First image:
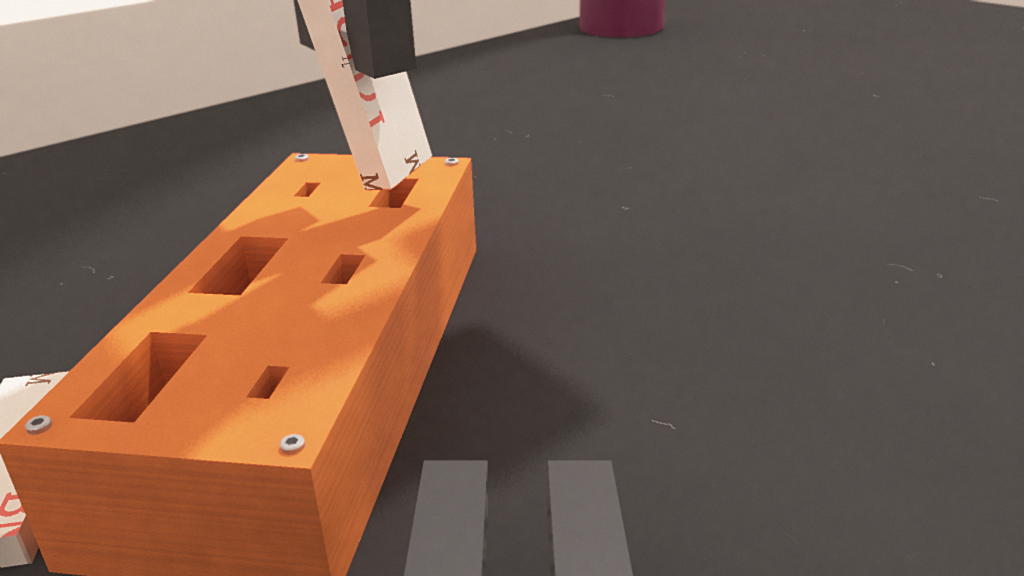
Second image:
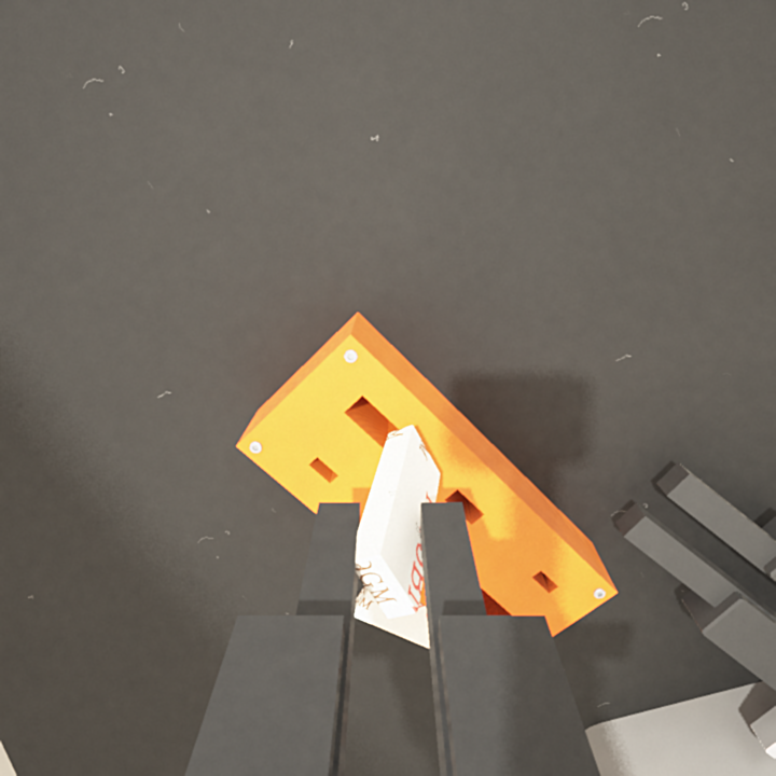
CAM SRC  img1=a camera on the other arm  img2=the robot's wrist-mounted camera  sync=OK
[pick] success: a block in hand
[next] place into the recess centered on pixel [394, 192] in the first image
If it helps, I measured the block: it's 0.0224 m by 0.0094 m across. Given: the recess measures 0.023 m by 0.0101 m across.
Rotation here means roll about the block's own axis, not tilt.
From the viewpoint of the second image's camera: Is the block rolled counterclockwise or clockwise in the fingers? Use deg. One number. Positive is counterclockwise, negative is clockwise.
28
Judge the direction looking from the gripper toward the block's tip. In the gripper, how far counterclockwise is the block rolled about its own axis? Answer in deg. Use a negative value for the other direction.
28
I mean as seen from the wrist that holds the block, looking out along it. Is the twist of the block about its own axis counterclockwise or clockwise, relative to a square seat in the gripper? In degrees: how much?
28° counterclockwise
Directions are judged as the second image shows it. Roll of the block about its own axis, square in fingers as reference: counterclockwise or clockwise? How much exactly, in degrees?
28° counterclockwise
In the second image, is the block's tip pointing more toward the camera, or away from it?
Away
